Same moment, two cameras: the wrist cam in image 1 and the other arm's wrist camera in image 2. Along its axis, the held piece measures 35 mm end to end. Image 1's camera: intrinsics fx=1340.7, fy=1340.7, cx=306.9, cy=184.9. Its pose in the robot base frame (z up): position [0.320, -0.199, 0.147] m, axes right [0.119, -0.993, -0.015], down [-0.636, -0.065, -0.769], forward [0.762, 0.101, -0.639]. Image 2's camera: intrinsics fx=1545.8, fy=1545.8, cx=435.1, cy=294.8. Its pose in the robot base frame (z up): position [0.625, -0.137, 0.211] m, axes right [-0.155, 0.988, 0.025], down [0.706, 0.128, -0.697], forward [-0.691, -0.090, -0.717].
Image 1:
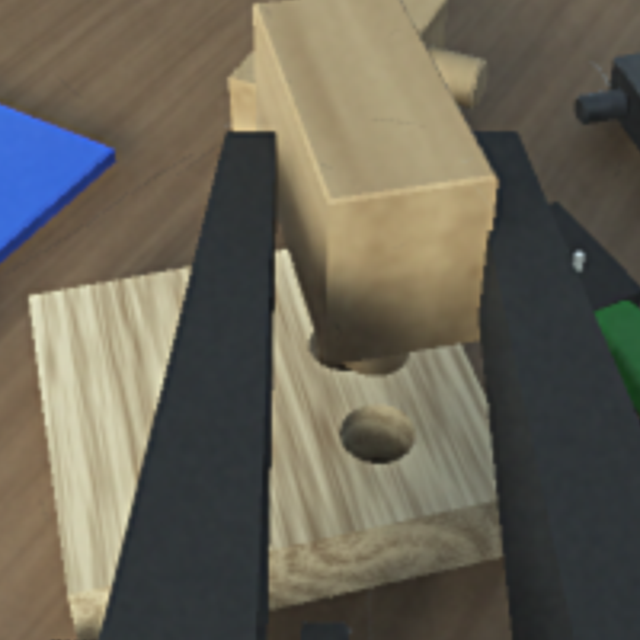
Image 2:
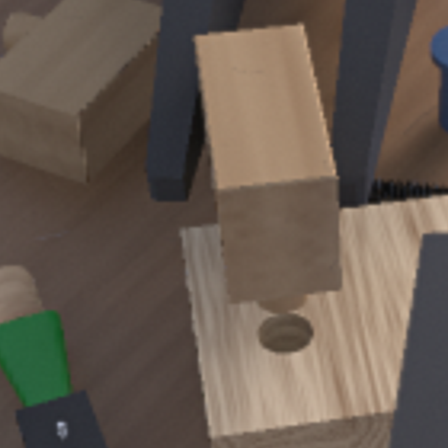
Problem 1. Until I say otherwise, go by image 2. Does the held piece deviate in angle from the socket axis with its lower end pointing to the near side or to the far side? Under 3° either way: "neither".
neither
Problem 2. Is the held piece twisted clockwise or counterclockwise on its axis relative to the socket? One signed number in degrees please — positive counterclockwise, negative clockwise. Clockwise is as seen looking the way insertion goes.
-1
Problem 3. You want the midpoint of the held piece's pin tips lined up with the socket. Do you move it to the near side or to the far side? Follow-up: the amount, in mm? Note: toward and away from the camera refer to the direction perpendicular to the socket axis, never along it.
2.9 mm to the far side
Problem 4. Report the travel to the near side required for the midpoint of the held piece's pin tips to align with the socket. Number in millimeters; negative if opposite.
-2.9
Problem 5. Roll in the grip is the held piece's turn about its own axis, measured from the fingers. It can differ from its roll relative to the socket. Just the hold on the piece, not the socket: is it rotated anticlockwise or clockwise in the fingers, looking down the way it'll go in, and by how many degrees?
Anticlockwise, 13°
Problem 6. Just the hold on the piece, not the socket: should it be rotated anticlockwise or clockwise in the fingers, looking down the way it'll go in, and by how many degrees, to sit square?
Clockwise, 13°
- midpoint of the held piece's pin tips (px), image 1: x=357, y=308
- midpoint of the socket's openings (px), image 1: x=360, y=387
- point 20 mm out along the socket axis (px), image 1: x=362, y=278
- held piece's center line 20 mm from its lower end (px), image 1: x=361, y=188
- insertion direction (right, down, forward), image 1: [0.02, 0.77, 0.64]
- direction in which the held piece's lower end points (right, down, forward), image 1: [0.00, 0.77, 0.64]
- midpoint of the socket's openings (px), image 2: x=279, y=300
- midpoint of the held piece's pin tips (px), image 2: x=276, y=264
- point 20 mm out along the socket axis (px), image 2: x=273, y=218
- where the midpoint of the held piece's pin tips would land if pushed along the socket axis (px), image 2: x=279, y=312
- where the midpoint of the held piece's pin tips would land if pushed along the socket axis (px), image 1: x=356, y=371
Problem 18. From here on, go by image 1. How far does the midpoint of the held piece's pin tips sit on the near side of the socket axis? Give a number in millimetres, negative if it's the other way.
-2.8
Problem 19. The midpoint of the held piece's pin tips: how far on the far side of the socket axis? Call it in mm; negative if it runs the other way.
2.8
